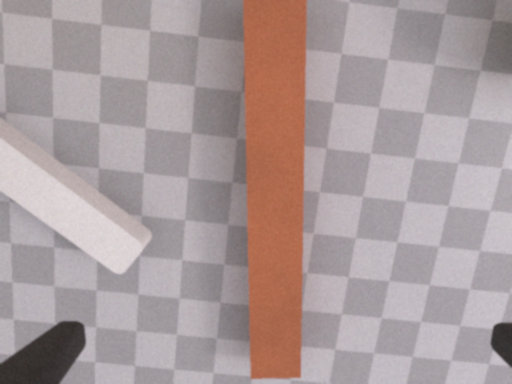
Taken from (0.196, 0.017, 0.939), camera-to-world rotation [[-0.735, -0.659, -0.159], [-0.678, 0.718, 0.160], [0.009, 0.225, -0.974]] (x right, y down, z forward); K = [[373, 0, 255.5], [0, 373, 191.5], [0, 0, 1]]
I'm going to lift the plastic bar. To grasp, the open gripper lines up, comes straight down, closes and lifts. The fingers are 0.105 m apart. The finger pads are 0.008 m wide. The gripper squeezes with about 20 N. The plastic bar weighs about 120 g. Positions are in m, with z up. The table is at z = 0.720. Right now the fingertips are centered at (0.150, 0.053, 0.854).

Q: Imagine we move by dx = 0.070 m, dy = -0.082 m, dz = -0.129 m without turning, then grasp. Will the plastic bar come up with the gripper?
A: Yes

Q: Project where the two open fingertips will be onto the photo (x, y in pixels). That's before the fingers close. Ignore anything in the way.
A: (178, 8) and (376, 10)

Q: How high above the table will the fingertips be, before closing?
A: 0.005 m
